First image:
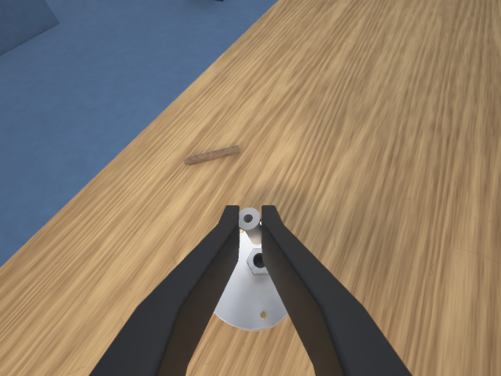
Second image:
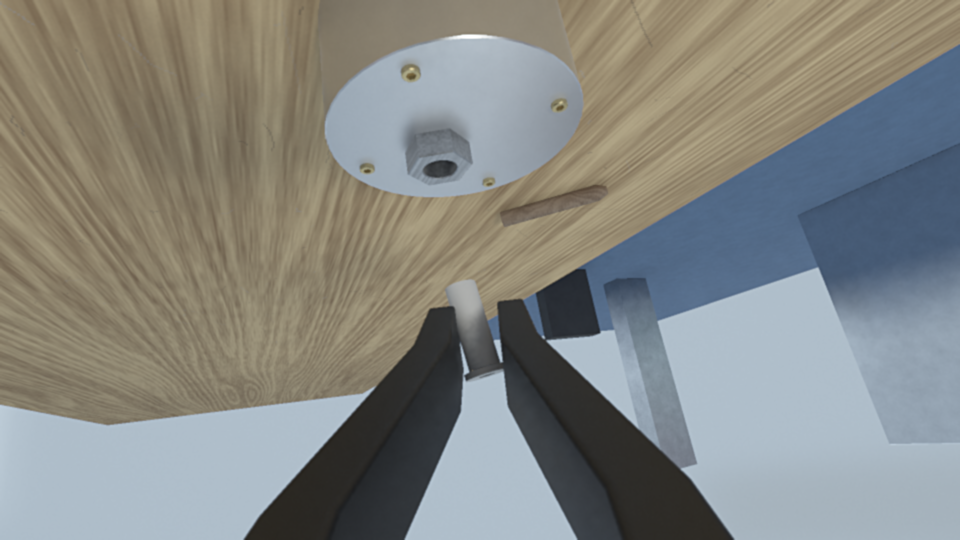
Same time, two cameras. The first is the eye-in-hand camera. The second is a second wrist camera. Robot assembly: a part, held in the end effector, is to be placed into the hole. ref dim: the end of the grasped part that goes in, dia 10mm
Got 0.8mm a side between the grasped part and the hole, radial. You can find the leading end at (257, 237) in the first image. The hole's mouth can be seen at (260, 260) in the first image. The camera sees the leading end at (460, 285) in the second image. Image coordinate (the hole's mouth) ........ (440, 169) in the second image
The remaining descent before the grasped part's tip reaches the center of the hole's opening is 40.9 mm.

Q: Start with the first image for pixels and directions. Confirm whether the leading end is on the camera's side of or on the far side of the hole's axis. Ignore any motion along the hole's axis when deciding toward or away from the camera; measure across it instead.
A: Far side
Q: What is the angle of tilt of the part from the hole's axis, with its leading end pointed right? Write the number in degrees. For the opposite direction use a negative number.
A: 8
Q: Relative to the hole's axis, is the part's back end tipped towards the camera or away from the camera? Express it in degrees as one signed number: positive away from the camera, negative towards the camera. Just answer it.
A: 1
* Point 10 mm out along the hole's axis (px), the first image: (260, 256)
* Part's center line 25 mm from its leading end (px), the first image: (249, 221)
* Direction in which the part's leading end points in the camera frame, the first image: [0.21, 0.53, 0.82]
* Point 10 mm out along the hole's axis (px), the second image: (444, 196)
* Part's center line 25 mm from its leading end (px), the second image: (483, 361)
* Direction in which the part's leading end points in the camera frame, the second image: [-0.29, -0.91, 0.30]
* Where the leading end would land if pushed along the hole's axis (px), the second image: (443, 173)
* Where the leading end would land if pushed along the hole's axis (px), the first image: (259, 256)
